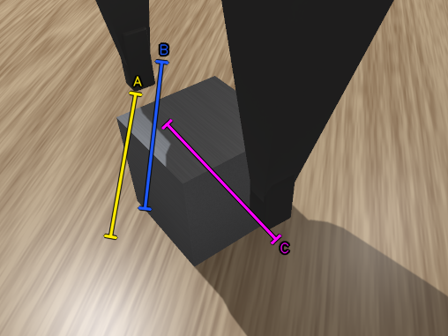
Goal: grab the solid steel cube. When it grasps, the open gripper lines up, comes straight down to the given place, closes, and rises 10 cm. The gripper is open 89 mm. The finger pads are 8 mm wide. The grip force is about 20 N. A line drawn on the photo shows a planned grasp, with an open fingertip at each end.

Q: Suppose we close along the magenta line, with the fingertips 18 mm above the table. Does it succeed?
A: Yes
